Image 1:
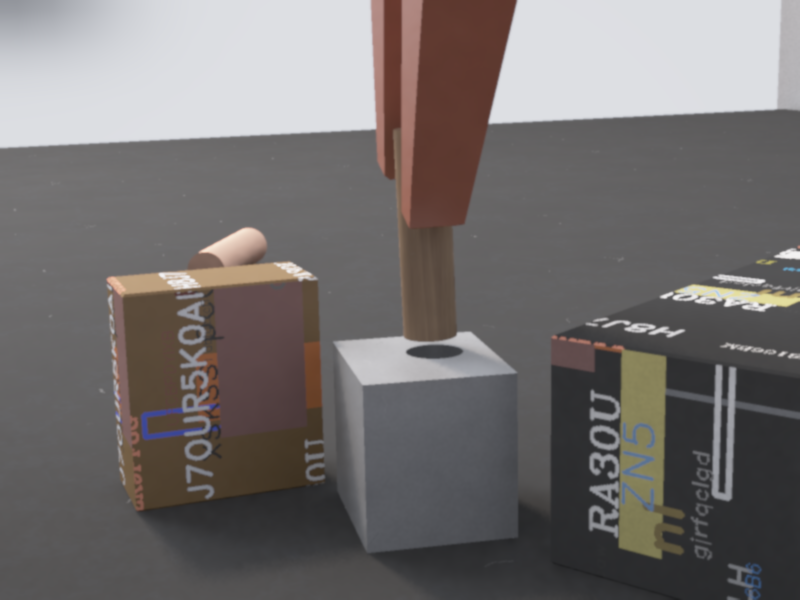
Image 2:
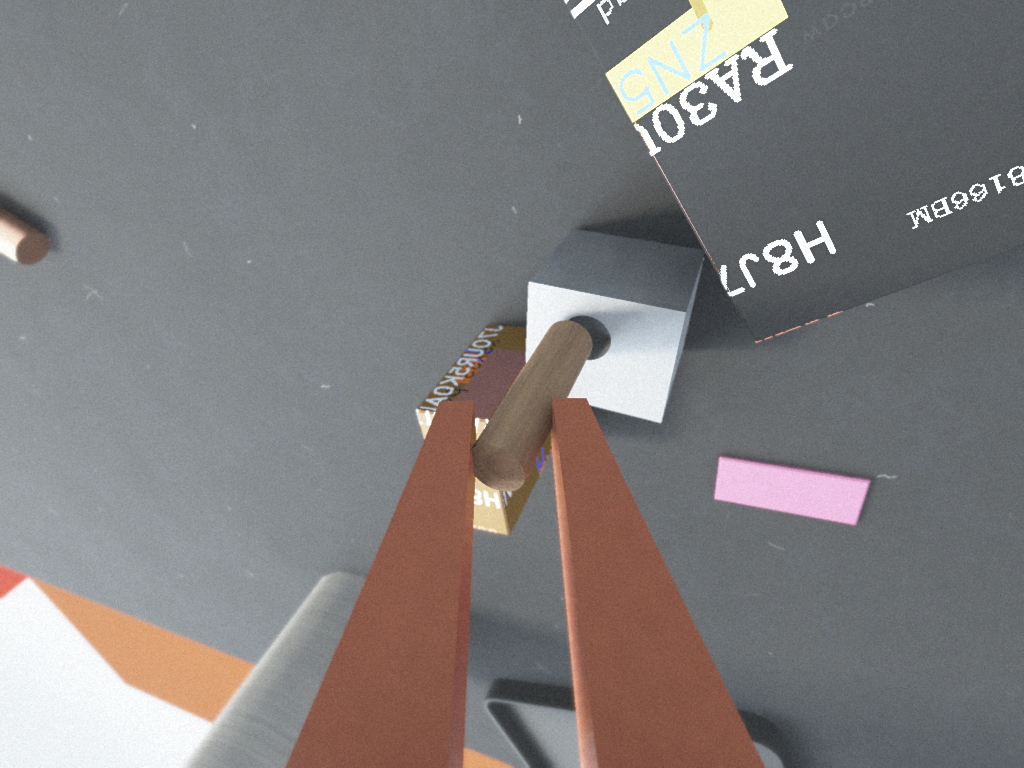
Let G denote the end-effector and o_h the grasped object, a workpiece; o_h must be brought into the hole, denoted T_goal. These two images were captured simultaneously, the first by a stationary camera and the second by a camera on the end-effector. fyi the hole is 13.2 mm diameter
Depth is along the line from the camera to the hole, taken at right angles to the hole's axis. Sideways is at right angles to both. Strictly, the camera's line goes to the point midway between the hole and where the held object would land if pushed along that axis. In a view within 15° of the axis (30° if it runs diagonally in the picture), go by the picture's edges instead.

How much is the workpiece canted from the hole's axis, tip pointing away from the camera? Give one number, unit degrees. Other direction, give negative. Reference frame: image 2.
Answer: -1.7
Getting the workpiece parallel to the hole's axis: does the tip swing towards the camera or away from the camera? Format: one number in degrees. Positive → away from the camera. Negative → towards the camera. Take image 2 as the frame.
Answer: 1.7
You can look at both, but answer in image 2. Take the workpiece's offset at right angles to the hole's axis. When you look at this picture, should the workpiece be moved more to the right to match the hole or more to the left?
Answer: right
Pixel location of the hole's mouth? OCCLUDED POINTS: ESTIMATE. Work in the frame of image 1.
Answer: (434, 351)
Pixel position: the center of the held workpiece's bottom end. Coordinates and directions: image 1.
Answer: (430, 335)
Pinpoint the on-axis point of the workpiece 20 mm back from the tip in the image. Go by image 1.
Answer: (426, 249)
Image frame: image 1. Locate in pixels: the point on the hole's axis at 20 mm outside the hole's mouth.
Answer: (433, 265)
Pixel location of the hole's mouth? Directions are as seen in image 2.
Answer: (585, 338)
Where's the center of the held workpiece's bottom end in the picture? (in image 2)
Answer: (569, 341)
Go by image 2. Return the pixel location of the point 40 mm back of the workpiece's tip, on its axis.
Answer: (510, 443)
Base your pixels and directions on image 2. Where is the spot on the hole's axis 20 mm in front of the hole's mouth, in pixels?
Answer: (561, 381)
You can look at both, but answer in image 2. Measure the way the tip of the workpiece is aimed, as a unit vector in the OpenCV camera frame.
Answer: [0.37, -0.58, 0.72]
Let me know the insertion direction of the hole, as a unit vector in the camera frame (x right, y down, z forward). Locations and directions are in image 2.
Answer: [0.37, -0.56, 0.74]
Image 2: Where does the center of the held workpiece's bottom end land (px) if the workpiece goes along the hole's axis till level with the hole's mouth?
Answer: (572, 335)
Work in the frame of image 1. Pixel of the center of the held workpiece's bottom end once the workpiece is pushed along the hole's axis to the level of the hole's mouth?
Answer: (430, 347)
